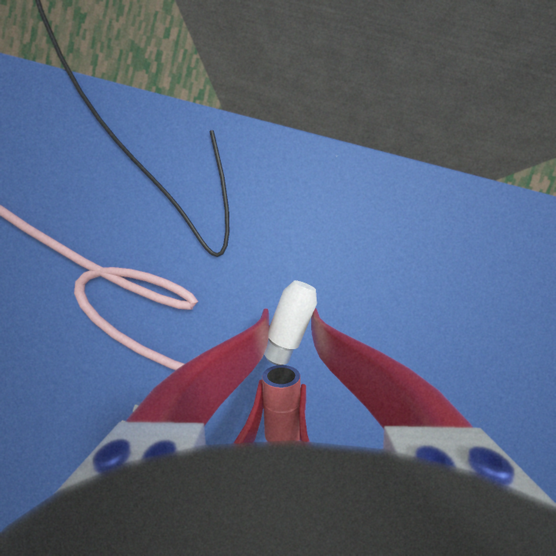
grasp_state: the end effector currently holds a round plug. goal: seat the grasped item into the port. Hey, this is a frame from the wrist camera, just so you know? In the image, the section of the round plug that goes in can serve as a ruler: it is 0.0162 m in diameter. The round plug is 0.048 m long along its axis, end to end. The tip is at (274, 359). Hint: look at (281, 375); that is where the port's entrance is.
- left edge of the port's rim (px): (267, 375)
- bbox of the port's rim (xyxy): [267, 367, 295, 384]
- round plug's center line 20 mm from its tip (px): (286, 330)
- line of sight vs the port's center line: 56.6 degrees
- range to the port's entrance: 16.0 cm
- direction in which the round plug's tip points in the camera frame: [-0.34, 0.92, 0.21]
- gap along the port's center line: 11 mm
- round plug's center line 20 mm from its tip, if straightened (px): (273, 327)
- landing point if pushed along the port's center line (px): (275, 375)
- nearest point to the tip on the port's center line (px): (280, 359)
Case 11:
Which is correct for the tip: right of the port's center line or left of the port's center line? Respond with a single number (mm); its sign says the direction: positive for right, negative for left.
-3
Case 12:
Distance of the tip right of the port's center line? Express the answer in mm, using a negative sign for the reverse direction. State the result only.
-3
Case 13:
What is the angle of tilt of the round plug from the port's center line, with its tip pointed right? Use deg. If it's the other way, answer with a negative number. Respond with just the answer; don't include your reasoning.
-21.6
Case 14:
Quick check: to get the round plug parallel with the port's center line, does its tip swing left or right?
right
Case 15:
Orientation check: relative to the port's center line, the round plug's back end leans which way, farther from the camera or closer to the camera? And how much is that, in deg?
1.4 degrees closer
